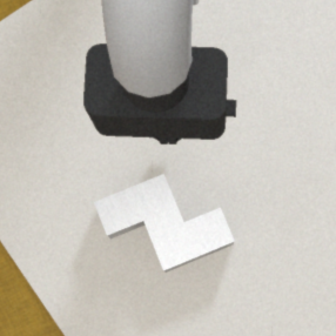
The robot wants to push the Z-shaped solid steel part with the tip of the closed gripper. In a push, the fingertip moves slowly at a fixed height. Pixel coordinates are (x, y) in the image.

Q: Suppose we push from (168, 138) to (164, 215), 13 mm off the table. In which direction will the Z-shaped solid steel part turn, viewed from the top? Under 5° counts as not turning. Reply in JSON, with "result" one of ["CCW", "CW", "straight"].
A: {"result": "straight"}
